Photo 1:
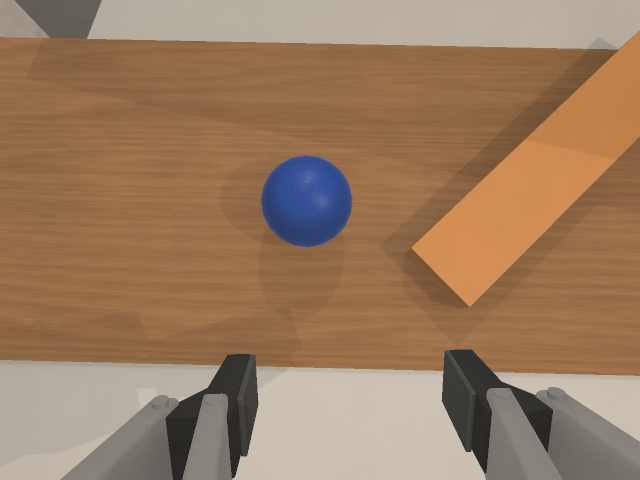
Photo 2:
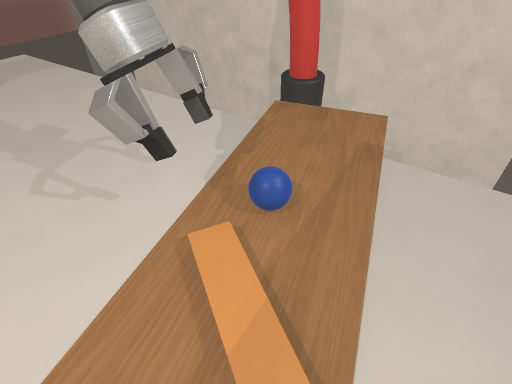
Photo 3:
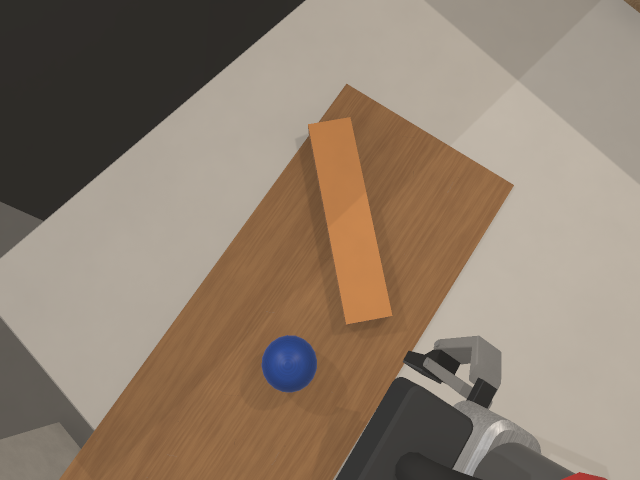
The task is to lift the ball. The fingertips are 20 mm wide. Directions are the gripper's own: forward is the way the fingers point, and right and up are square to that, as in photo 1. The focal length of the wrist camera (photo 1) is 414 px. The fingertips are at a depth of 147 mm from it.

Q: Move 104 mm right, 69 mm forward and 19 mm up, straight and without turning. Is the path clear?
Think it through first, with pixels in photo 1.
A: Path of the gripper's tip: [349, 377] to [544, 263]
Height above the table: 84 mm to 29 mm
Nothing is in the way.
Answer: Yes.

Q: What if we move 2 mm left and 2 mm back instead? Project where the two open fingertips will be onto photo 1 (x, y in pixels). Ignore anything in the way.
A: [250, 383] and [438, 379]

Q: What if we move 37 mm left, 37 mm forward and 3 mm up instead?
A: [185, 328] and [335, 325]

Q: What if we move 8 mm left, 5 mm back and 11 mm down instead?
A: [232, 415] and [421, 411]

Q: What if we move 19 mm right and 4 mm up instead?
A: [309, 367] and [496, 363]
